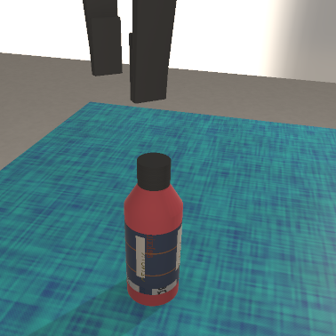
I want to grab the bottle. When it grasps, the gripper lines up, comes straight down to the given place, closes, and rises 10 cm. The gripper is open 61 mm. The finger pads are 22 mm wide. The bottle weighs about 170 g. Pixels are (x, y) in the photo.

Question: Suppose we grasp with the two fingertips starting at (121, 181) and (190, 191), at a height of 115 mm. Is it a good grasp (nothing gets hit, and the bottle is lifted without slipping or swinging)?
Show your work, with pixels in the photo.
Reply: Way in: clear.
The fingers overlap it by 28 mm from their tips.
Width at the pads: 31 mm
Once gripped, the pads press on it about 30° from head-on.
Weight: about 170 g
Center of mass: (153, 239), 4 mm horizontally from the middle of where it's gripped
The pads can hold that.
Answer: Yes
